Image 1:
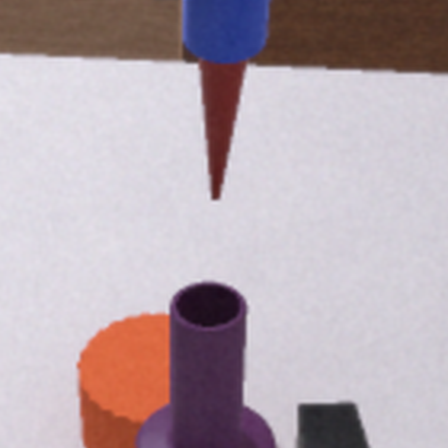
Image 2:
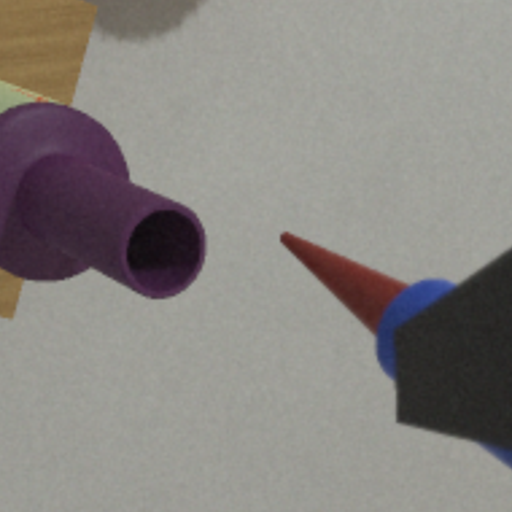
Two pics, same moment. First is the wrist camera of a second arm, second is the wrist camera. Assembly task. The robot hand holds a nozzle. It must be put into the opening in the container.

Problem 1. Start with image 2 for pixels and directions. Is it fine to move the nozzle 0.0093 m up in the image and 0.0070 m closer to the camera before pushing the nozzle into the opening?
No. That move goes the wrong way. Swing the nozzle's tail end 6 degrees up in the image and 3 degrees farther from the camera, pivoting on its tip. Move the nozzle 0.0093 m down in the image and 0.0070 m closer to the camera. Then push it straight in.
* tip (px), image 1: (215, 197)
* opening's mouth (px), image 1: (208, 305)
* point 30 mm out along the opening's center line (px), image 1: (211, 181)
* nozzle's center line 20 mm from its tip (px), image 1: (219, 117)
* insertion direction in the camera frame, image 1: [0.02, 0.69, 0.73]
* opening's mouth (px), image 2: (164, 251)
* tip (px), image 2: (285, 238)
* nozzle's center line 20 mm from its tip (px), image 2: (353, 284)
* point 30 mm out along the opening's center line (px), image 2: (269, 302)
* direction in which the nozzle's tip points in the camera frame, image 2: [-0.53, -0.46, 0.71]
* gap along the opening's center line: 0.0178 m
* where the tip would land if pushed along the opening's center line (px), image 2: (223, 212)
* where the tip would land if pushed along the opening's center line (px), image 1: (213, 267)
